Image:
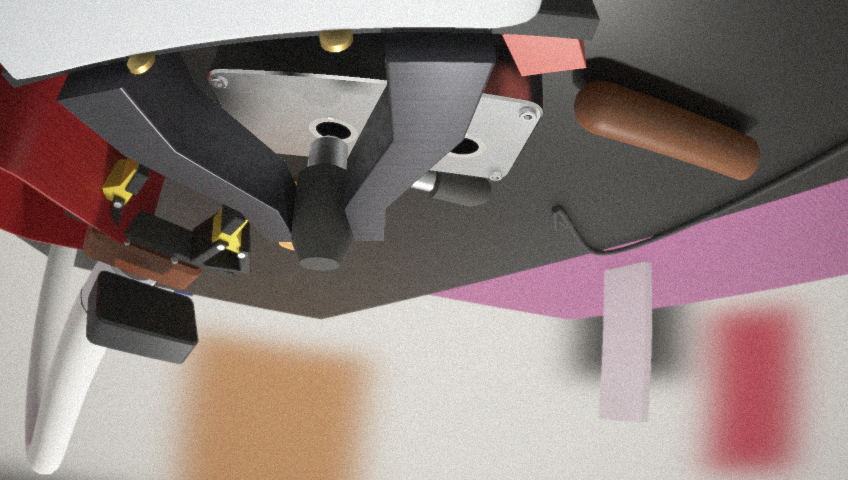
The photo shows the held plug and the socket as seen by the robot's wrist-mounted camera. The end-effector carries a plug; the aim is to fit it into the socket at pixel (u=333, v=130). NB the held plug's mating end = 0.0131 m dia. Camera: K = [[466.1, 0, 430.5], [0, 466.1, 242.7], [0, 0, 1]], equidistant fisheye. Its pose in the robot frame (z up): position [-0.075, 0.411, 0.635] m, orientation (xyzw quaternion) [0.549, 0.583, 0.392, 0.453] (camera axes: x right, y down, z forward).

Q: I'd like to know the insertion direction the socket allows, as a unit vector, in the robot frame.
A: [0.00, 0.00, -1.00]
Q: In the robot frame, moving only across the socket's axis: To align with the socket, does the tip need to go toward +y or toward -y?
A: -y
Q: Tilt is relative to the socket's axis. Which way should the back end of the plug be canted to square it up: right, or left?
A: It should be canted left.
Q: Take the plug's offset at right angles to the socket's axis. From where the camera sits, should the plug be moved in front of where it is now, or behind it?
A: behind
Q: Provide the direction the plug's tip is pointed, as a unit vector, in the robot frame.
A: [0.09, -0.12, -0.99]
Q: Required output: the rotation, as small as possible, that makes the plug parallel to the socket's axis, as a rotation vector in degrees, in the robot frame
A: [7, 5, 0]
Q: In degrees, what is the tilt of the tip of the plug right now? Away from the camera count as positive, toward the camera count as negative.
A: +7°
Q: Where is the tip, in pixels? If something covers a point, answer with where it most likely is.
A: [329, 143]
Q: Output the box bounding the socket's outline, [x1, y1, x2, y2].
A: [315, 121, 351, 139]
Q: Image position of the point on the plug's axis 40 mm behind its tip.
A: [320, 255]
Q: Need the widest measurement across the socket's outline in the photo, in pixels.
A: 36 px
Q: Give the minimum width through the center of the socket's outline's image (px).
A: 17 px
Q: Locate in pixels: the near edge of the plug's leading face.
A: [331, 135]
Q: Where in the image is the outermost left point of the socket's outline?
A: [315, 127]
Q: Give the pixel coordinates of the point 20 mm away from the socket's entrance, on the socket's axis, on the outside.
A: [323, 178]
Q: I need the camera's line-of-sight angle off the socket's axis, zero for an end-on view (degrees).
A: 62°
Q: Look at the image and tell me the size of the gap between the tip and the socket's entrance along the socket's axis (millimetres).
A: 13.3 mm
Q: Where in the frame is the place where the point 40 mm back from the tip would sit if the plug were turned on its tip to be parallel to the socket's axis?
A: [308, 258]
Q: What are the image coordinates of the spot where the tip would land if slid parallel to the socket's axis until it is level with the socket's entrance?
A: [336, 110]
